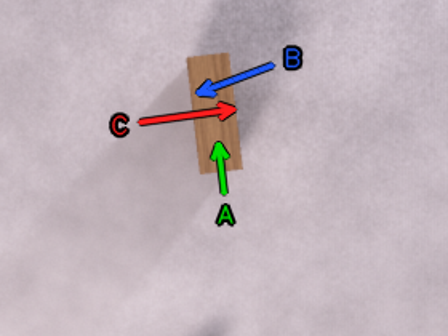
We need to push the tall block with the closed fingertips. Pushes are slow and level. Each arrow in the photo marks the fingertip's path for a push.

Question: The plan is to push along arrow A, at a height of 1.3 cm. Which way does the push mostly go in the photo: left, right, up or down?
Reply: up

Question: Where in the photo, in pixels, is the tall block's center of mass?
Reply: (214, 111)

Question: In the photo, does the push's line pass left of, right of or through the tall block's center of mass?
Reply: Through it

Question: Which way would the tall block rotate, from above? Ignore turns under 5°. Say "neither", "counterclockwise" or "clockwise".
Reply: neither
